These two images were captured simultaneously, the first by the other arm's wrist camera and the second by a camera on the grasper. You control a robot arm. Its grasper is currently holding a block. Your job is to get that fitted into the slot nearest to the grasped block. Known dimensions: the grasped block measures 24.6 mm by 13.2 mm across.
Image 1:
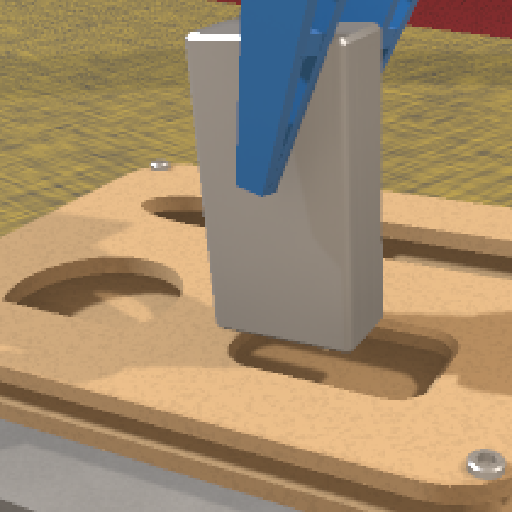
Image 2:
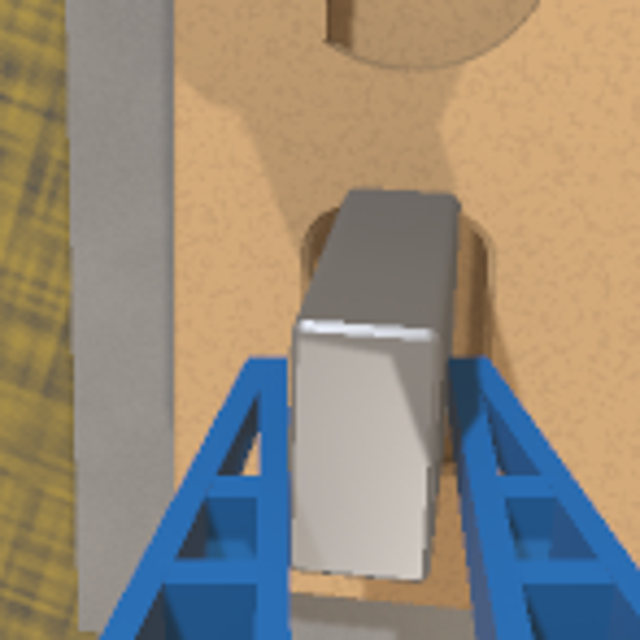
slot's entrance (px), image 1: (342, 346)
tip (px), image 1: (298, 323)
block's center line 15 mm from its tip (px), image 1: (294, 236)
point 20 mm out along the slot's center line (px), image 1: (342, 228)
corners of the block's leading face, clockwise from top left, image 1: (218, 327), (254, 297), (379, 320), (349, 353)
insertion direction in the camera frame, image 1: [0.03, 0.86, 0.51]
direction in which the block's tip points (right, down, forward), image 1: [0.05, 0.87, 0.50]
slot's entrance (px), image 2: (394, 344)
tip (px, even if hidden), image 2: (398, 289)
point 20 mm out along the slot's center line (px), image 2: (380, 416)
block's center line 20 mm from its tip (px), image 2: (384, 352)
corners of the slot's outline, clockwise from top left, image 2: (311, 211), (490, 222), (475, 473), (304, 459)
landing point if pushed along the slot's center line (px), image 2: (400, 282)
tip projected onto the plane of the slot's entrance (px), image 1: (299, 336)
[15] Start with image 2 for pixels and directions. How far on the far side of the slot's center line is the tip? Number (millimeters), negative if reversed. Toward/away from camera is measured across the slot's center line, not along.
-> -7.9
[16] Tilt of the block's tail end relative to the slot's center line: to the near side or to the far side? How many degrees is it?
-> 1° to the near side
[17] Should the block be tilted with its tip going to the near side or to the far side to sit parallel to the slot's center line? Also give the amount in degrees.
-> 1° to the near side
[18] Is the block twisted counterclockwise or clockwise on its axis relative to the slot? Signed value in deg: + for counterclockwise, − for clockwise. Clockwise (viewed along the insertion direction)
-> 0
